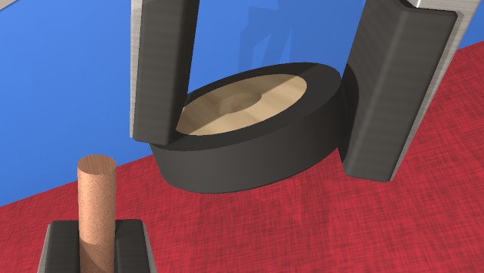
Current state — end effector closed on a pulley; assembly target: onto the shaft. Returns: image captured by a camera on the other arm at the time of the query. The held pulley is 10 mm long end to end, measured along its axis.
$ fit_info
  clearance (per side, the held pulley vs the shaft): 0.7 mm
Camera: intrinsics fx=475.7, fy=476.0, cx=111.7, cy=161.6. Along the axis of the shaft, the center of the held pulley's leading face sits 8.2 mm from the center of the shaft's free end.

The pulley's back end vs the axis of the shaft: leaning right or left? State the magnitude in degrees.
left, 24°

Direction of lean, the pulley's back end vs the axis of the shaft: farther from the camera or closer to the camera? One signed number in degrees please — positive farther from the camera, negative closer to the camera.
+5

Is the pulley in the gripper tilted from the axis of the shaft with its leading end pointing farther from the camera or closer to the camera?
closer

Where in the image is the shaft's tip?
(96, 164)

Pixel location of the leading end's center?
(249, 143)

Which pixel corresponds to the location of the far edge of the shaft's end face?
(100, 154)

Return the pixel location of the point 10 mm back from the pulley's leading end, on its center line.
(236, 103)

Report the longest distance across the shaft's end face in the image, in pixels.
39 px

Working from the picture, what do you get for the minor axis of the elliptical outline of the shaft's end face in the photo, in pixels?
21 px

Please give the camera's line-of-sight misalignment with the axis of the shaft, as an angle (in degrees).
58°

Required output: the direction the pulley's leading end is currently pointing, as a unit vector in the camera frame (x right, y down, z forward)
[0.37, 0.85, 0.36]

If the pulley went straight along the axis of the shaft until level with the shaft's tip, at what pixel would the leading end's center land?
(243, 175)

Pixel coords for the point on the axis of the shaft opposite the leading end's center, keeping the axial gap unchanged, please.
(96, 133)
